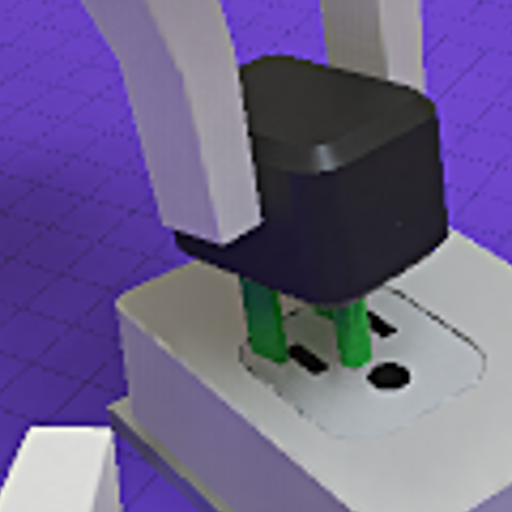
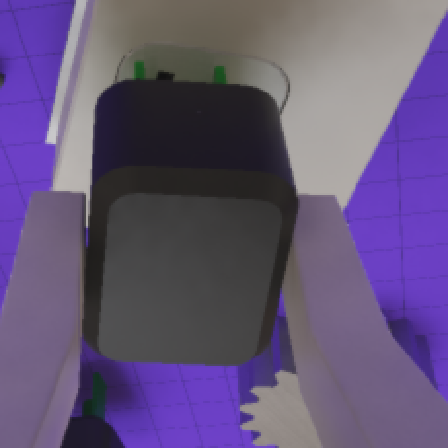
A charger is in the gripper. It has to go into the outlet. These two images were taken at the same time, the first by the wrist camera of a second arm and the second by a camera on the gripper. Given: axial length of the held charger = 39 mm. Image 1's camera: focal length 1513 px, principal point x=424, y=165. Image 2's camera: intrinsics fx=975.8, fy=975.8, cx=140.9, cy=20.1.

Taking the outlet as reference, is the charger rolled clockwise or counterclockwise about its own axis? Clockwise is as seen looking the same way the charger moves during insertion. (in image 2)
Counterclockwise
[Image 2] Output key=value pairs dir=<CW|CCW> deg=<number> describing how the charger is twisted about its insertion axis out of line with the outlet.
dir=CCW deg=7.7
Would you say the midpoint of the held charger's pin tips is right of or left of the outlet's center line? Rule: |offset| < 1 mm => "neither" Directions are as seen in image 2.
Left
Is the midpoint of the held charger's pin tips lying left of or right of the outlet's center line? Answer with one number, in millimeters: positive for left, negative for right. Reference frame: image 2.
+2.8
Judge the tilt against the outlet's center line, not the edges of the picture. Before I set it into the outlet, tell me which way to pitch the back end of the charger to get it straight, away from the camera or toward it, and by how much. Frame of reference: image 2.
Away from the camera by 7.6°
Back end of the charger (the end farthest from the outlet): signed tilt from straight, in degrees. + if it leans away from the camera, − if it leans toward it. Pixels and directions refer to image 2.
-7.6°
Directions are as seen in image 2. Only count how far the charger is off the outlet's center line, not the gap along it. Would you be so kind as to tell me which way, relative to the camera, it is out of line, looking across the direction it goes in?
Toward the camera
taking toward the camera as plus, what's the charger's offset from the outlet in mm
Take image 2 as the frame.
+4.3 mm
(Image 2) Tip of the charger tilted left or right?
Left
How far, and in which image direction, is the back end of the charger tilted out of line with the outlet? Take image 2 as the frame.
2.3° to the right
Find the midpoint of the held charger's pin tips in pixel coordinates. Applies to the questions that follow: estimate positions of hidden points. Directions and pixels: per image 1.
x=326, y=348
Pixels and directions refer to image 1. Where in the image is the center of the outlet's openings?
x=362, y=357
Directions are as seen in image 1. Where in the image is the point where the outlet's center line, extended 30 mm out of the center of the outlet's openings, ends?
x=356, y=181
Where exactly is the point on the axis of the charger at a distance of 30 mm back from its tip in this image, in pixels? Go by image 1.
x=300, y=161
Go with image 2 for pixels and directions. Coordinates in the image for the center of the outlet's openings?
x=191, y=118
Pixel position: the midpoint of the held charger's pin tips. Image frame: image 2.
x=174, y=104
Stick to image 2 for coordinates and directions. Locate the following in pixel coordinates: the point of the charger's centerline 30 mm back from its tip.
x=183, y=234
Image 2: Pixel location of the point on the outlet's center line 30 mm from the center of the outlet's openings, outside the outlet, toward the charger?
x=194, y=265
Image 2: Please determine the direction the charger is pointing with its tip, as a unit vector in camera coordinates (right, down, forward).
[-0.01, -0.51, 0.86]
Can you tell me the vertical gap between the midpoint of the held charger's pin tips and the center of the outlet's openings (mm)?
1.4 mm
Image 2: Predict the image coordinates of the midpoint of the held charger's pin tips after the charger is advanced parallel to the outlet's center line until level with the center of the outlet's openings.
x=174, y=99
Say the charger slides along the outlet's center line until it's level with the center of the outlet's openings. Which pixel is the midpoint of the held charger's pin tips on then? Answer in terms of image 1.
x=327, y=356
